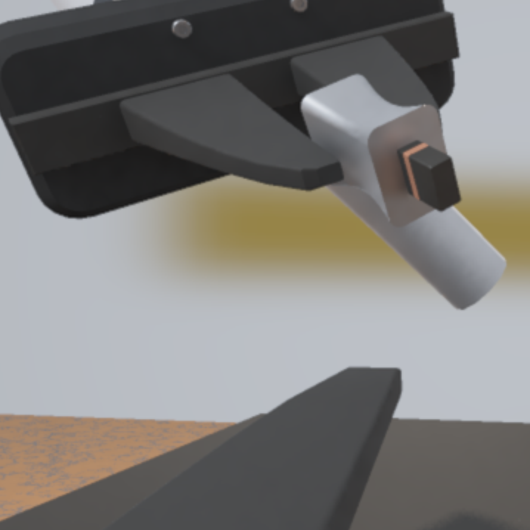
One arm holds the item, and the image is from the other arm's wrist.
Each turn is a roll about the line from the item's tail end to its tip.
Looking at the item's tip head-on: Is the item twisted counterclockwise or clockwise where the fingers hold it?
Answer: Counterclockwise
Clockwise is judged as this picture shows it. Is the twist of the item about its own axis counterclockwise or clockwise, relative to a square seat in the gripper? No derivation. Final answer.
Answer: Counterclockwise
